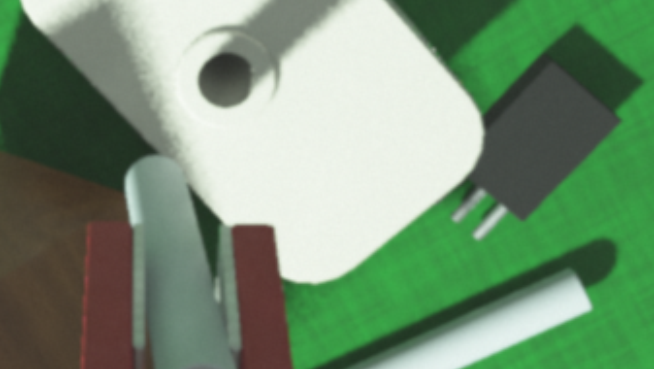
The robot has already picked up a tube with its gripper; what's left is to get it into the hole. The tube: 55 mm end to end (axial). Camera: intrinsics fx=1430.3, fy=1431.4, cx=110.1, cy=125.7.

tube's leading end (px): (155, 183)
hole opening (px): (226, 80)
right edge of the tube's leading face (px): (184, 178)
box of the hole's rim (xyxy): [197, 52, 255, 108]
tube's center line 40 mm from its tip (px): (185, 326)
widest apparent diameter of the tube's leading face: 60 px
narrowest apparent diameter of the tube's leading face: 55 px
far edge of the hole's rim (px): (229, 108)
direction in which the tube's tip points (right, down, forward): [-0.05, -0.34, 0.94]
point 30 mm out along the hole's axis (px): (243, 150)
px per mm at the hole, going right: 7.2
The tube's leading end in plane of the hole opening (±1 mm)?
no
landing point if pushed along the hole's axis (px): (153, 150)
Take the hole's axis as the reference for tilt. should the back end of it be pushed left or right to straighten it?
left
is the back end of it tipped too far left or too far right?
right
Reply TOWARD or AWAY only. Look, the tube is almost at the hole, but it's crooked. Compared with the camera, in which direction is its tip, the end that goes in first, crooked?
TOWARD
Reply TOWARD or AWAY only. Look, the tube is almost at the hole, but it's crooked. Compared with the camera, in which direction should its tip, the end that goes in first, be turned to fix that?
AWAY
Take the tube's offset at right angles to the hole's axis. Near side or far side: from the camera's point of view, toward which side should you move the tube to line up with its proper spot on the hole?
Near side
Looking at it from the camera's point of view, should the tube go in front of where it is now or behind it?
front
